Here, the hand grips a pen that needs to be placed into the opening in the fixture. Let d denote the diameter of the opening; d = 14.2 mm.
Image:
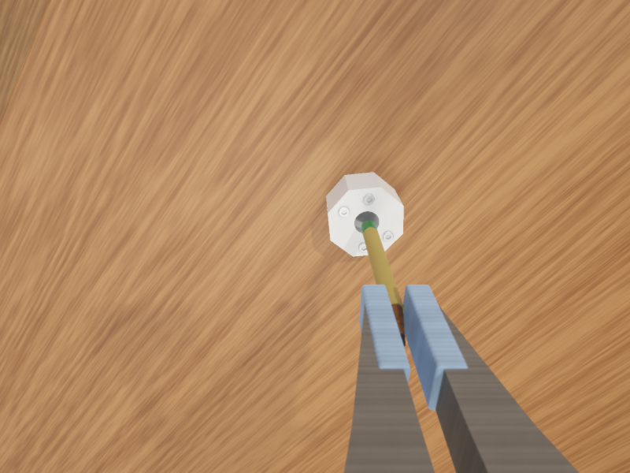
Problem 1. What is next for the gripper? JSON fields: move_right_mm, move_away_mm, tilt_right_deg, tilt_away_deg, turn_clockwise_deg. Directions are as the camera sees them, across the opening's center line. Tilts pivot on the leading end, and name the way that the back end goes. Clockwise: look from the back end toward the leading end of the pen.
{"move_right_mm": -0.2, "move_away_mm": 0.6, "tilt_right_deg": 0, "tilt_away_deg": 0, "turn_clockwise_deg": 0}

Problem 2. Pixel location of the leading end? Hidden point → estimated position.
[368, 226]

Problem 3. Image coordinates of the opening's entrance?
[366, 222]

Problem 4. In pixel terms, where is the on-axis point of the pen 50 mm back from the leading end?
[383, 277]

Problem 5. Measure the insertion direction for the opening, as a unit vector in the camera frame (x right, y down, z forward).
[0.00, -0.46, 0.89]

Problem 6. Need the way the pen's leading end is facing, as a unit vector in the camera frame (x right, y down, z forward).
[0.00, -0.46, 0.89]

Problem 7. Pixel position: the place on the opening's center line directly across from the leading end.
[368, 227]

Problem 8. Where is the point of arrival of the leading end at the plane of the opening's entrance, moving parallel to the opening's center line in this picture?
[366, 221]

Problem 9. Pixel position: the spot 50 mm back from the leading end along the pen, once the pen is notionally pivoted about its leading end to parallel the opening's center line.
[383, 277]
